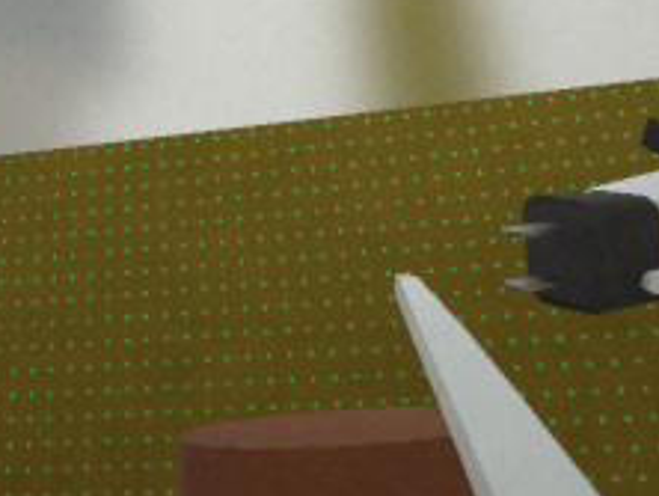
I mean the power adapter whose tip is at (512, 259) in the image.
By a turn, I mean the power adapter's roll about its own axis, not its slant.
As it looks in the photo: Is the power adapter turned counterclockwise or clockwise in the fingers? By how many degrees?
Counterclockwise, 24.6°
